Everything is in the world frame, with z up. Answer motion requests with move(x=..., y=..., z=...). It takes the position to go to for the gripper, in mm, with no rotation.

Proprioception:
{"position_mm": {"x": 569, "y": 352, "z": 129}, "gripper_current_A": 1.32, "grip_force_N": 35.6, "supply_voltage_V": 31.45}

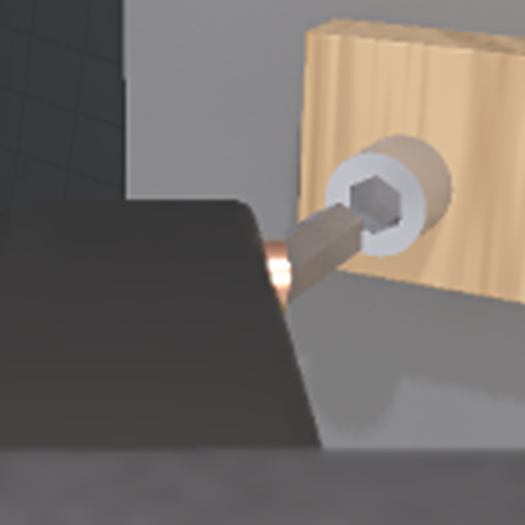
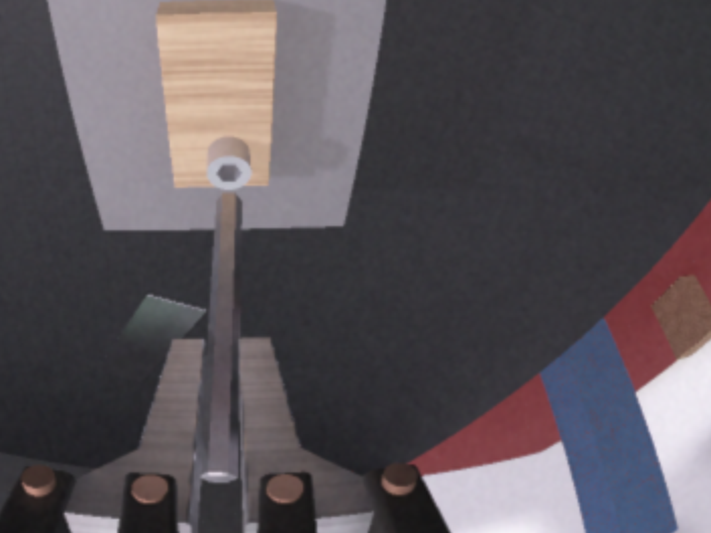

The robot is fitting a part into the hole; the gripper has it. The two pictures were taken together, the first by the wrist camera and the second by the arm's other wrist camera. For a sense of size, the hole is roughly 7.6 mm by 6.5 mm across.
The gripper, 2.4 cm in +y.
move(x=569, y=376, z=129)
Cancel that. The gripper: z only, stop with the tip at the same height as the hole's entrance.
move(x=569, y=352, z=118)
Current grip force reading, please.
35.6 N
